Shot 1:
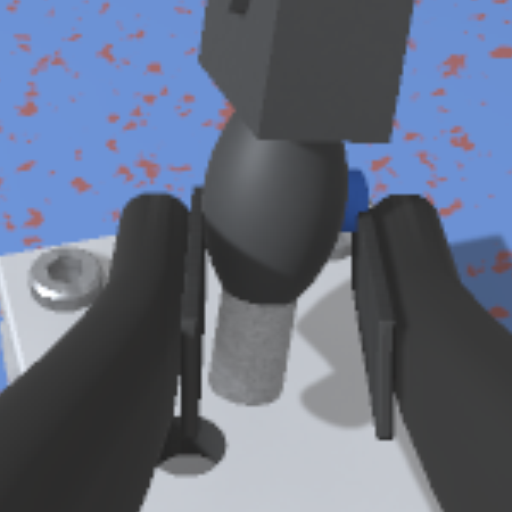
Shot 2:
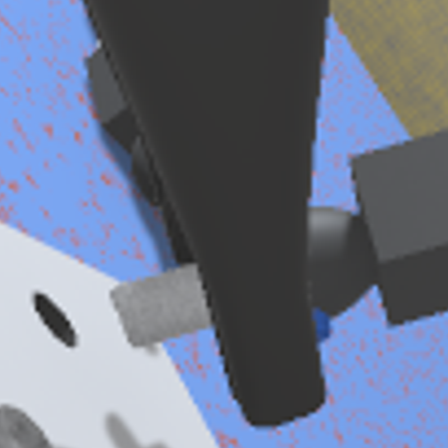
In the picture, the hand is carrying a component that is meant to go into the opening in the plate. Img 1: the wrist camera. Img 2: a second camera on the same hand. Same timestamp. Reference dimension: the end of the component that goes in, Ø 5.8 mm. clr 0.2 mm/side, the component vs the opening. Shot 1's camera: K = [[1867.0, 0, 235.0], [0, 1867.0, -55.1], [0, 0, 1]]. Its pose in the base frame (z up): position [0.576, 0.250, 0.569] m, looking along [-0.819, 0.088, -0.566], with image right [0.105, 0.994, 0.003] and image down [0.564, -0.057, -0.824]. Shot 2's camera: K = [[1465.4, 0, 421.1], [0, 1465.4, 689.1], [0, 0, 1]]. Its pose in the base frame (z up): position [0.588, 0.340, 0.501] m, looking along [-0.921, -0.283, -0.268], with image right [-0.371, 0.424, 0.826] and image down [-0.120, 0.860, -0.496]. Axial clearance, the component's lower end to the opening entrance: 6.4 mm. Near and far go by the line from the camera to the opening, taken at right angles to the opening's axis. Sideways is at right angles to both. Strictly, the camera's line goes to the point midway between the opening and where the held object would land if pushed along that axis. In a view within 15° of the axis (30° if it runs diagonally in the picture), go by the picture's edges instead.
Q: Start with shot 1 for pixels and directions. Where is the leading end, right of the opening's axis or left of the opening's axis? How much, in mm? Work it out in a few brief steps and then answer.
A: Leading end at (244, 387), opening at (186, 445)
Gap along the axis ≈ 6.4 mm
Pushed straight in, it lands at (244, 443)
Its miss has a component of 57.5 px right
Scale that way ≈ 12.7 px/mm
Offset = 57.5 / 12.7 = 4.5 mm
So: Right, 4.5 mm

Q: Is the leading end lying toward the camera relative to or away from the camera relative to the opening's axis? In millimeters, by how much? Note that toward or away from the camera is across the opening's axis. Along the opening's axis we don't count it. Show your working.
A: Shot 1: leading end at (244, 387), opening at (186, 445)
Shot 2: leading end at (123, 318), opening at (55, 319)
Let g be the gap along the axis, d the offset away from shot 1's camera, and s the offset to the right in shot 1
s ≈ 4.5 mm
In shot 1 it looks 4.2 mm out along the axis: 0.65 g + 0.76 d - 0.02 s = 4.2
In shot 2 it looks 5.1 mm out along the axis: 0.94 g + 0.24 d - 0.22 s = 5.1
Solving: g = 6.4 mm, d = 0.1 mm
So: Away, 0.1 mm

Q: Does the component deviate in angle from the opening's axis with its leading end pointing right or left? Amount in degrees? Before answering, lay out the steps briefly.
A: Leading end at (244, 387)
20 mm back along its center line: (282, 145)
If it were straight, that would be at (246, 192)
The difference has a component of 39.0 px right
At about 13.79 px/mm, that's 39.0 / 13.79 = 2.8 mm
Its rear end leans asin(2.8 / 20) = 8° that way, so its leading end points left
So: Left, 8°

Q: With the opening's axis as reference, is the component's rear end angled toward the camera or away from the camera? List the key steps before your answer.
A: If it were straight, the component would be seen about 42° from end-on
It's seen about 62° from end-on
Its rear end leans 62 - 42 = 20° away from the camera, so its leading end points toward the camera
So: Away
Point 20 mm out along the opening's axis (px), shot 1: (183, 260)
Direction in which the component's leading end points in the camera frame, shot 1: [-0.14, 0.96, 0.25]
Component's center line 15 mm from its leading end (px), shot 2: (280, 273)
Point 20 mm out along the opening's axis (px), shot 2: (223, 194)
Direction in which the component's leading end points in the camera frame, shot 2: [-0.96, 0.27, 0.00]
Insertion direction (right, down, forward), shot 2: [-0.83, 0.50, 0.27]
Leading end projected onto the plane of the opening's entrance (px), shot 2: (70, 357)

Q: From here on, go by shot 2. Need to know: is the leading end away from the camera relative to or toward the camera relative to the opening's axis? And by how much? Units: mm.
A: Toward, 2.9 mm

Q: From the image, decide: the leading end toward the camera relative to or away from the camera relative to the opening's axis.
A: Toward
